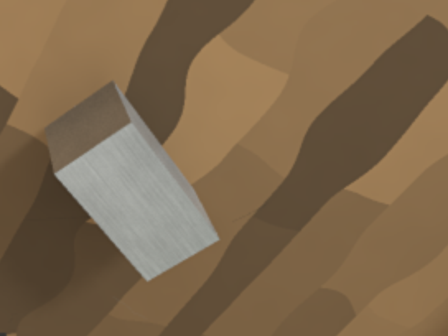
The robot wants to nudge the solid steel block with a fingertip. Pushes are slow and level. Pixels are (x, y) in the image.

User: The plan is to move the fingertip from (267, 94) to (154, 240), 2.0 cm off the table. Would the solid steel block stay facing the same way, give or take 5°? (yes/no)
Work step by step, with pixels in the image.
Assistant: In the image, it goes mostly down.
The center of mass is at (130, 182). Projected to the push's height, it's at (131, 186).
The push's line passes right of the center of mass.
Pushing down, right of the center of mass, turns it clockwise.
Answer: no
